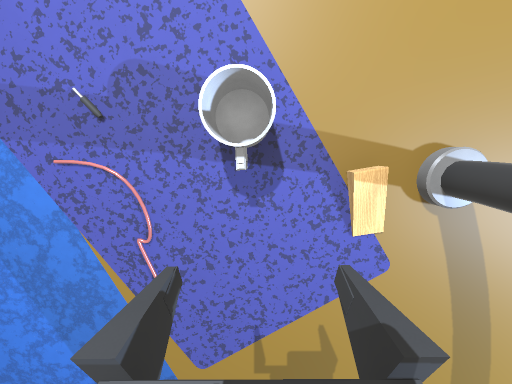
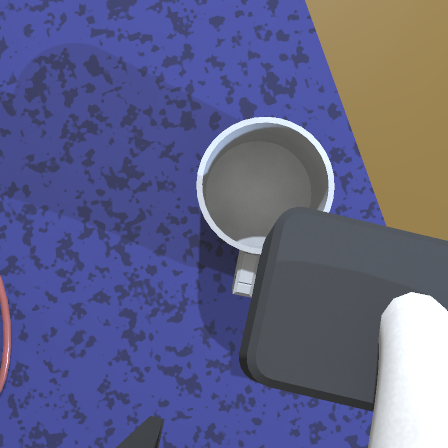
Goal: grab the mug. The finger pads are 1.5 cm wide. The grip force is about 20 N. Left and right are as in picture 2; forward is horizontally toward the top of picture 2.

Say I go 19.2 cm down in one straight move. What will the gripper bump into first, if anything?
Nothing
